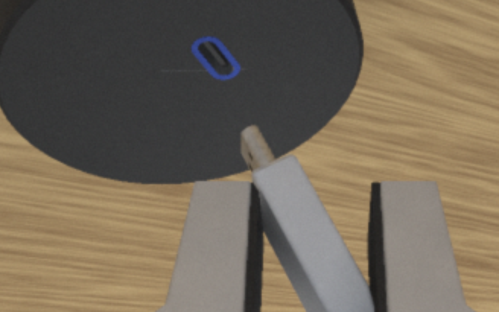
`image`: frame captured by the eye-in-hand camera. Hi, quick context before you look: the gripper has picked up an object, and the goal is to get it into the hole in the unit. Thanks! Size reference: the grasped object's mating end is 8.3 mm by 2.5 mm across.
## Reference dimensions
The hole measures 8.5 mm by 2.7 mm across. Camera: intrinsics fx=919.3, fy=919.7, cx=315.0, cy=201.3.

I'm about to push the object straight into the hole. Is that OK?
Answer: Not yet. Swing the object's back end 17° left and 12° to the near side, pivoting on its tip. Turn it 23° counterclockwise, as seen from its back end. Move the object 2.5 mm left and 1.2 mm to the far side. Then push it straight in.
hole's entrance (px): (216, 58)
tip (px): (248, 138)
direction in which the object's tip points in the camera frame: [-0.47, -0.83, 0.30]
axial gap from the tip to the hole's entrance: 16.3 mm
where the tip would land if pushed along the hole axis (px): (232, 50)
